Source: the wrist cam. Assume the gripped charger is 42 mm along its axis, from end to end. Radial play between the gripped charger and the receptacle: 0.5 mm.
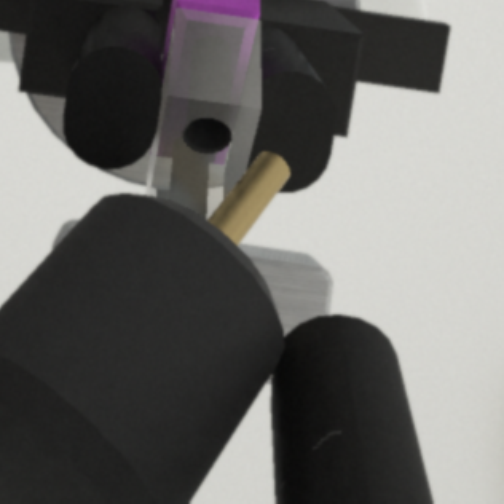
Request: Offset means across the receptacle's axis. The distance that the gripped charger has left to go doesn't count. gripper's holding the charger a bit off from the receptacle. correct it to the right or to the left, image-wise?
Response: to the left
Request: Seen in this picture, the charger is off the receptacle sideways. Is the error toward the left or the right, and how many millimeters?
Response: Toward the right, 6.8 mm
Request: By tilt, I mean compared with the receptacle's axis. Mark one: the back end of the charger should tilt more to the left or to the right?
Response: right
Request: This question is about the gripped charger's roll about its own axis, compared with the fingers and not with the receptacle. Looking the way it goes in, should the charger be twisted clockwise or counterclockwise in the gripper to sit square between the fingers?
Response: It should be twisted counterclockwise in the gripper.
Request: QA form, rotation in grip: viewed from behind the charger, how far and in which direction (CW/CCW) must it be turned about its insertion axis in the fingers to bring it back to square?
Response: 21° CCW
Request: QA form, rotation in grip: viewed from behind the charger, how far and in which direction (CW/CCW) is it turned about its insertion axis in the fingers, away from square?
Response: 21° CW
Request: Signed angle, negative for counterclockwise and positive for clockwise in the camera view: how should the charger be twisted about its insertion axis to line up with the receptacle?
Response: -14°
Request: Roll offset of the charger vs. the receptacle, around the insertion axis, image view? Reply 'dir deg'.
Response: cw 14
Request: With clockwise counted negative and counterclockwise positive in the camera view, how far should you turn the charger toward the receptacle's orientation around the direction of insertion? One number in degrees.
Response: +14°
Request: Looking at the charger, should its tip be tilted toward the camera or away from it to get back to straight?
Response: away
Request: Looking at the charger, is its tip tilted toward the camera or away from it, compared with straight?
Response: toward
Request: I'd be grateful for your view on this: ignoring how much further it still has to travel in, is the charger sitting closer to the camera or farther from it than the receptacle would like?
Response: closer
